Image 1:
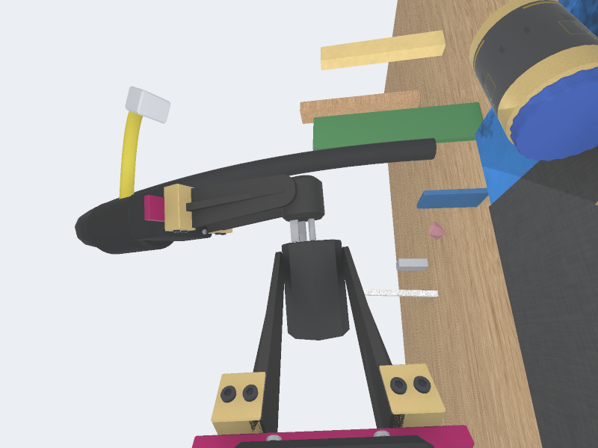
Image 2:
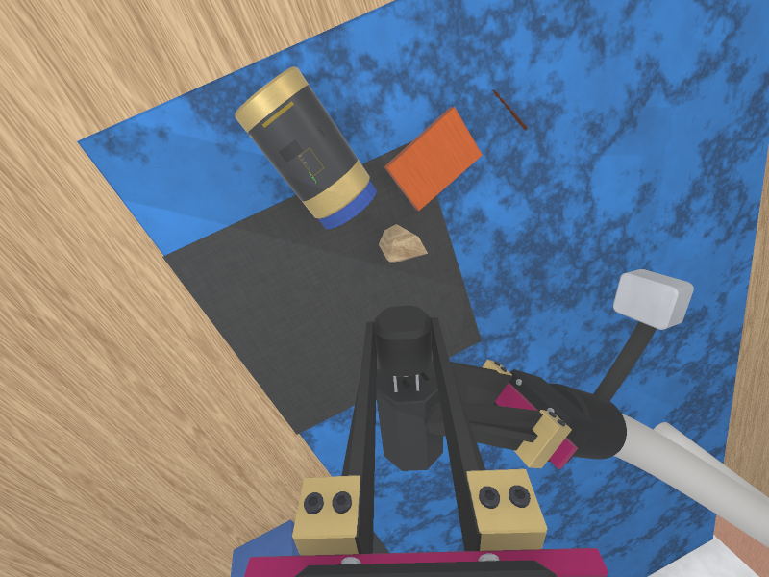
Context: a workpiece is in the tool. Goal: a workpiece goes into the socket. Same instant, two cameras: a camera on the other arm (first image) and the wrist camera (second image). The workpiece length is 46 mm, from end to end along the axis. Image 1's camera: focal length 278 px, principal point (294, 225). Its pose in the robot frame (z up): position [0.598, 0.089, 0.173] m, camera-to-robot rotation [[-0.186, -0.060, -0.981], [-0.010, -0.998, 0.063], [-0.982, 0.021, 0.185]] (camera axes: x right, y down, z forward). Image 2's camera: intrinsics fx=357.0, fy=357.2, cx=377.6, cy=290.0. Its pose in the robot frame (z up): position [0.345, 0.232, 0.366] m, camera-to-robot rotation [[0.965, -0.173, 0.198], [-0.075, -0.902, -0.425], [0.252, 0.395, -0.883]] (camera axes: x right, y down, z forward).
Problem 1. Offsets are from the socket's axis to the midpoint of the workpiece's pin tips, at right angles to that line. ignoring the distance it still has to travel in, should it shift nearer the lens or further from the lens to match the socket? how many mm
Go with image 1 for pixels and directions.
nearer the lens, 5.9 mm

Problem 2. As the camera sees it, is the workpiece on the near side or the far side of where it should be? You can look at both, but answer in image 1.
the far side

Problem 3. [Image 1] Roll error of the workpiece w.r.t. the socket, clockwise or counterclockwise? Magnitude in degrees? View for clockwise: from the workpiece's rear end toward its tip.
clockwise, 23°
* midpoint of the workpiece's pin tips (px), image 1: (305, 241)
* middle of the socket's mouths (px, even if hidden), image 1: (312, 241)
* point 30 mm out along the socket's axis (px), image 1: (309, 200)
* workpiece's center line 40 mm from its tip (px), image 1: (301, 188)
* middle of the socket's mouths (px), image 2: (411, 374)
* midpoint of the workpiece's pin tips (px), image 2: (406, 381)
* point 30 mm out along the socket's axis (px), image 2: (408, 335)
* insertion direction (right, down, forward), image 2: [0.09, 0.86, 0.50]
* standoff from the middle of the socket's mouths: 1.1 mm
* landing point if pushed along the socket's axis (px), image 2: (406, 383)
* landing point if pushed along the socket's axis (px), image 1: (305, 242)
